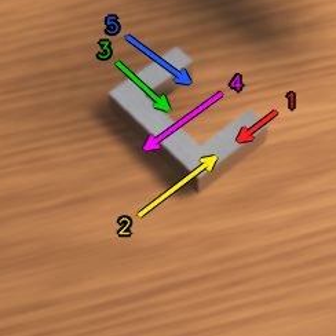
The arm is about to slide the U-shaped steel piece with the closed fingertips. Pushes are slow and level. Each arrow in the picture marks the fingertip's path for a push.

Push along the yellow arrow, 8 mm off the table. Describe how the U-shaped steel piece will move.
It slides, and turns counterclockwise by about 35° (seen from above).
